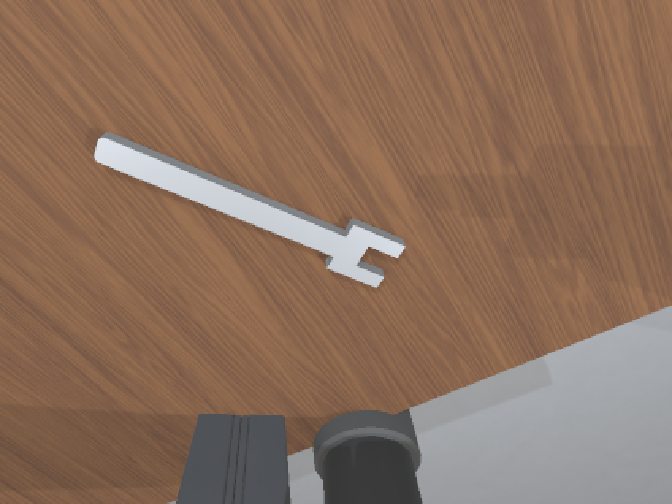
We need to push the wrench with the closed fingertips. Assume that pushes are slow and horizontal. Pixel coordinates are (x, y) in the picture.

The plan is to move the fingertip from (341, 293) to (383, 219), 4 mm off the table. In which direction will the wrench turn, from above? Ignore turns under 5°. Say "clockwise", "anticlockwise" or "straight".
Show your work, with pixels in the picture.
In the picture, it goes mostly up.
The center of mass is at (266, 213).
The push's line passes right of the center of mass.
Pushing up, right of the center of mass, turns it counterclockwise.
Answer: anticlockwise
